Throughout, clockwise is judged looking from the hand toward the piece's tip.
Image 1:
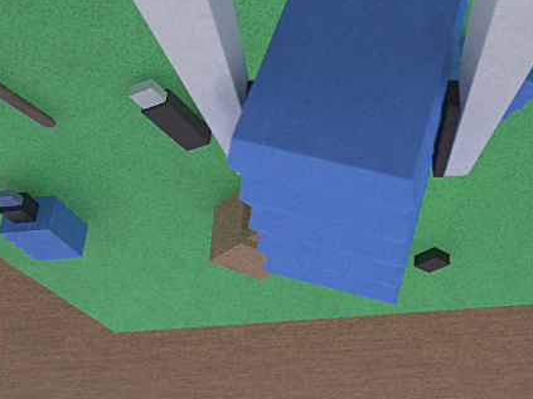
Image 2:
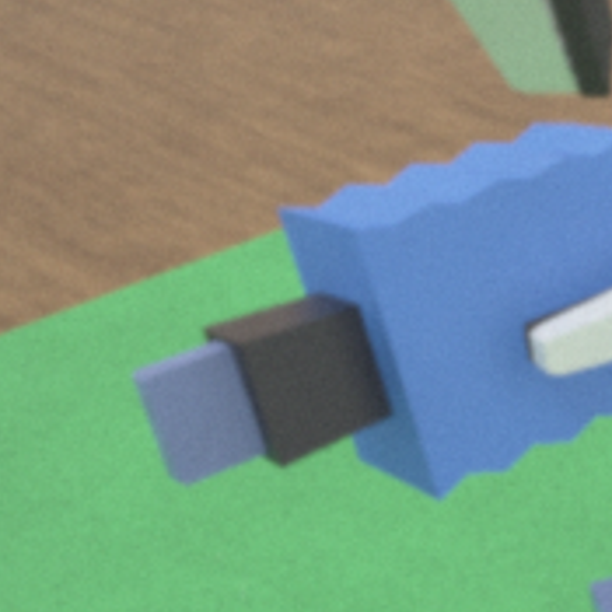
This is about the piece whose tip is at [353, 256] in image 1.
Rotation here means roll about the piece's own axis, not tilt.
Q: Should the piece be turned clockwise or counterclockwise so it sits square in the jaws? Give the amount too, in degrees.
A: Counterclockwise, 15 degrees

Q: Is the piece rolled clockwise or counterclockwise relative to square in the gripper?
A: Clockwise
